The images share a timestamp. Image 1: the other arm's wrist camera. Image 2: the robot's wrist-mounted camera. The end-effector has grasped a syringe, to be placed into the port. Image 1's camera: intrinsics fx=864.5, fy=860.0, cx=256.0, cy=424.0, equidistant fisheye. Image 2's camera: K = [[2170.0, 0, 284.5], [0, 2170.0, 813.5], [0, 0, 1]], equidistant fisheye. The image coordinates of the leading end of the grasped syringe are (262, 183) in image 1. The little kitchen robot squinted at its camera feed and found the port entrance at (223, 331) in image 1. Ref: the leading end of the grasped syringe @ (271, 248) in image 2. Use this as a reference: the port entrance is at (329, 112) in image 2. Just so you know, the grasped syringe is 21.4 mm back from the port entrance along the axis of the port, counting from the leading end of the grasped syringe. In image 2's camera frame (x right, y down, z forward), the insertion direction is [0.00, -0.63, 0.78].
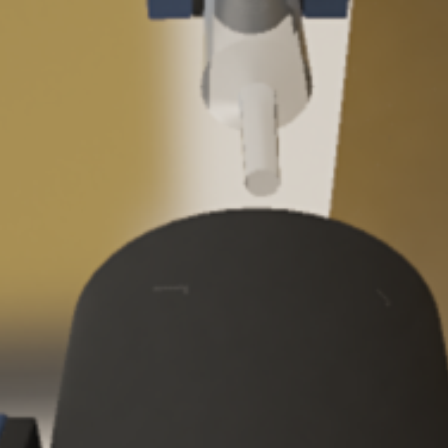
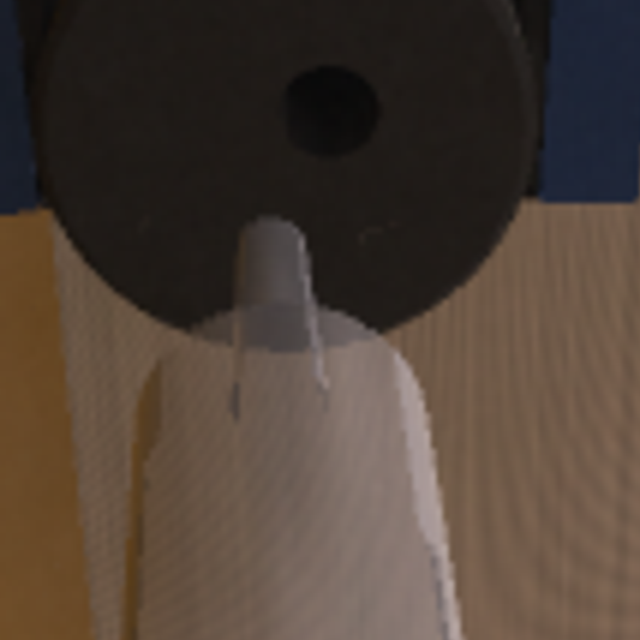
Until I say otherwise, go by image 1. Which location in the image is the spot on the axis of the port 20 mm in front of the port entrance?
(228, 190)
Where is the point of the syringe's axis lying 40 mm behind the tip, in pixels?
(252, 20)
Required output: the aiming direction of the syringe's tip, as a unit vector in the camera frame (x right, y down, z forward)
[0.03, 0.79, -0.61]
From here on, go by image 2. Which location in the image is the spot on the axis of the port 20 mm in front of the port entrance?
(334, 235)
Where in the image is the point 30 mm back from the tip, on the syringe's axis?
(285, 542)
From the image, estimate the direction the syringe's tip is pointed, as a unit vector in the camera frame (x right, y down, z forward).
[-0.03, -0.64, 0.76]
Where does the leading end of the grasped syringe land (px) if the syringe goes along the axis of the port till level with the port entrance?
(274, 115)
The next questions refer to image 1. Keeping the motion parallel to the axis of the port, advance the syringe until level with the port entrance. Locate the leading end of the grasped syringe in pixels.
(263, 332)
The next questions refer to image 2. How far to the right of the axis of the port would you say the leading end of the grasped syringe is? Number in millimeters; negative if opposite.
-3.5
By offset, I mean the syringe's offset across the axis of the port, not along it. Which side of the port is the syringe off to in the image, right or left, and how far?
Left, 3.5 mm
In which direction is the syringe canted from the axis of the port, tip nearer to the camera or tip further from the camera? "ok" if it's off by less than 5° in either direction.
ok
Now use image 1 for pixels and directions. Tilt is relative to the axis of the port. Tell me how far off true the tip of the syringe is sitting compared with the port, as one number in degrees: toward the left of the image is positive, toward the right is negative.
-2°
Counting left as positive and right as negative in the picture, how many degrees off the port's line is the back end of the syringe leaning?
2°
